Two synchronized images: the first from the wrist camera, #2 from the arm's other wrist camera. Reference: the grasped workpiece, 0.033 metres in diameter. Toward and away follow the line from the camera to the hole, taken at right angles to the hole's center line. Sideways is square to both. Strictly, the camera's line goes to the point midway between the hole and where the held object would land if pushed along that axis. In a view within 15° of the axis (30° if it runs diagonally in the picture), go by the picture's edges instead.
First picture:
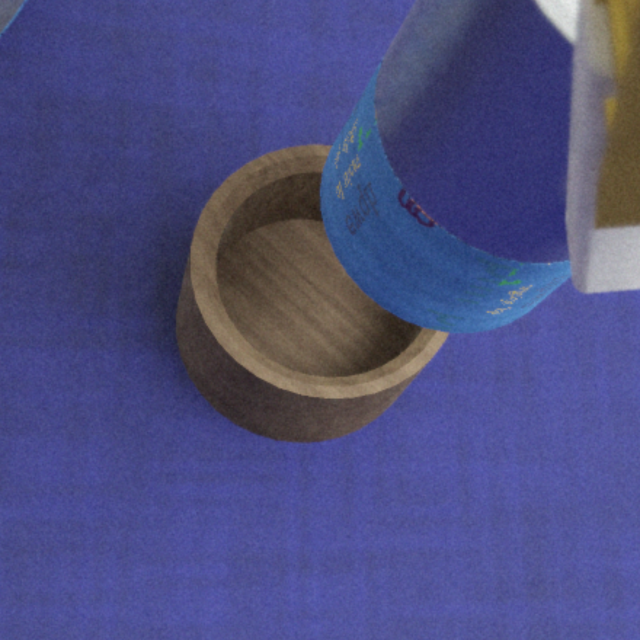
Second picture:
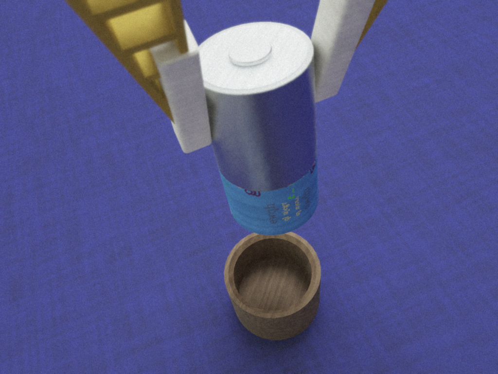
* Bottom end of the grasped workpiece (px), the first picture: (447,211)
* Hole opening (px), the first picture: (331,267)
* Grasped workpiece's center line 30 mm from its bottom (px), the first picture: (538,101)
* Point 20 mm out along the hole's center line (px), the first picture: (356,217)
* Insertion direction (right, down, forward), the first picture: [-0.35, 0.34, 0.87]
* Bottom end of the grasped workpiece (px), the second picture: (273,198)
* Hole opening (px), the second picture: (271,270)
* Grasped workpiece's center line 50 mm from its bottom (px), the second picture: (255,88)
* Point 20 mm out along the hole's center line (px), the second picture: (268,248)
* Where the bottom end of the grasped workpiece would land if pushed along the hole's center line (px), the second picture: (279,250)
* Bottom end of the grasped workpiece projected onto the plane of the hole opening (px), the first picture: (379,312)
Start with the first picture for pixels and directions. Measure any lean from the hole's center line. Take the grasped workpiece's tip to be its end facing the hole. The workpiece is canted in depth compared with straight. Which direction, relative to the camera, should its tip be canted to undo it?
Away from the camera
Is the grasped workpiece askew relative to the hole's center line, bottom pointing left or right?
Left
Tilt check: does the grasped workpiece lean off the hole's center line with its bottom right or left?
Left
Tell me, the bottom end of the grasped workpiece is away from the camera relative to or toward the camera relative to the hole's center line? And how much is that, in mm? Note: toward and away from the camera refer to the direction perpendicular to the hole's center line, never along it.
Toward, 2.5 mm
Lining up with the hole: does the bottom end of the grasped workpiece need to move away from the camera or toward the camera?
Away
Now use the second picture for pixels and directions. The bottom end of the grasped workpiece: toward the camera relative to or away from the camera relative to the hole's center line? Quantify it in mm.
Away, 9.2 mm
